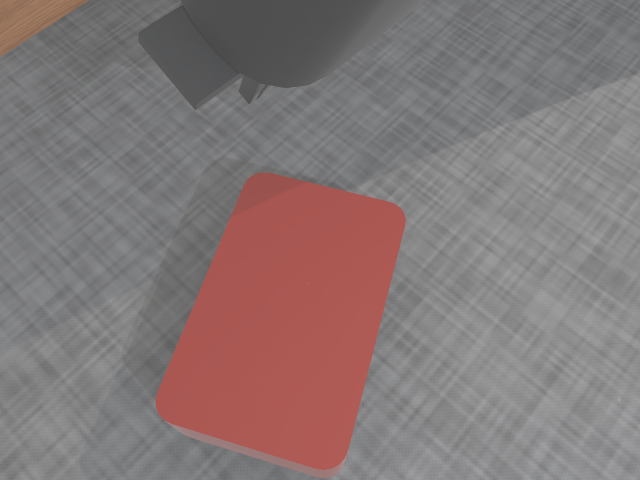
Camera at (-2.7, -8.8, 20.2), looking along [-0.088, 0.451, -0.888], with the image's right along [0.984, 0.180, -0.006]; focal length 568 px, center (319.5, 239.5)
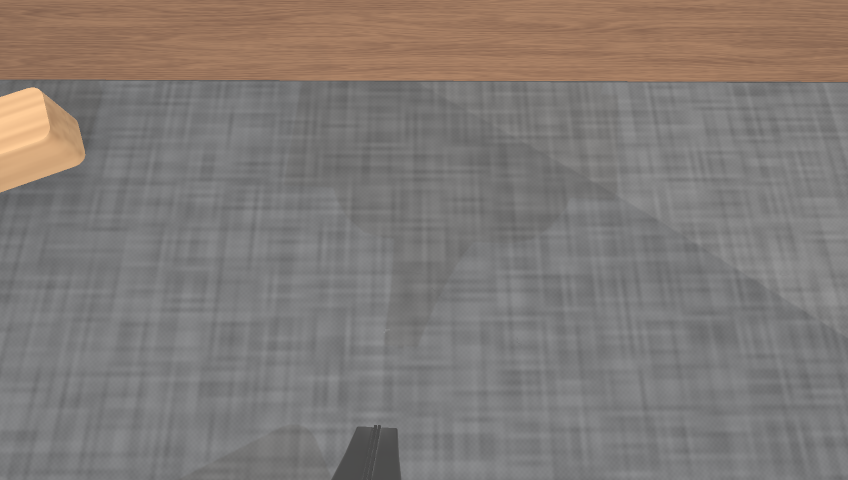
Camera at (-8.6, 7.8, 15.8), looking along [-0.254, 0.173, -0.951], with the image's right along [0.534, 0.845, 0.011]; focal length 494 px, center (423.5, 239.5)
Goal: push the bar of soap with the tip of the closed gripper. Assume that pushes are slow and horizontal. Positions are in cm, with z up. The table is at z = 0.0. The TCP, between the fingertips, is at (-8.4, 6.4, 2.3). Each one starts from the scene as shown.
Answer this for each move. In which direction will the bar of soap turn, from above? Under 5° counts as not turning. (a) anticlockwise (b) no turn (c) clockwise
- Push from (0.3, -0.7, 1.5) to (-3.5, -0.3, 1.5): a
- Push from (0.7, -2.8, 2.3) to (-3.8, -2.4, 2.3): b
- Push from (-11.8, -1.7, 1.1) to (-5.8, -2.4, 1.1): b
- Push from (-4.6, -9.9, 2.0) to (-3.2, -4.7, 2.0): a
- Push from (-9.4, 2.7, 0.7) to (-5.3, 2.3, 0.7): c
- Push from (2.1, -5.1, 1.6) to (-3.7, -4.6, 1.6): c
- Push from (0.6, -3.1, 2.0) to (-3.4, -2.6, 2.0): b
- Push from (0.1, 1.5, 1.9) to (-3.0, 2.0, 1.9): a
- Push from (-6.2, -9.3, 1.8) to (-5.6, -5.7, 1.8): b
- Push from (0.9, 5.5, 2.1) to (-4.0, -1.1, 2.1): b
